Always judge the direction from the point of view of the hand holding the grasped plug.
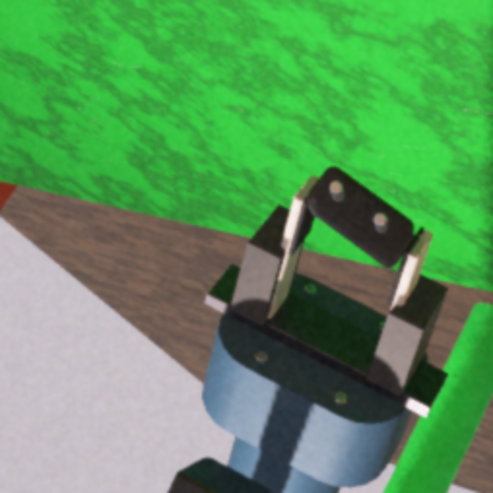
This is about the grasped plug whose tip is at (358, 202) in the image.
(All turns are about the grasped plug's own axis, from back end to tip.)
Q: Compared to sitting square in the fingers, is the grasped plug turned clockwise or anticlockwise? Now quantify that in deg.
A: Anticlockwise, 9°
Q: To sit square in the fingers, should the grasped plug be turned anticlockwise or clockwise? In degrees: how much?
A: Clockwise, 9°
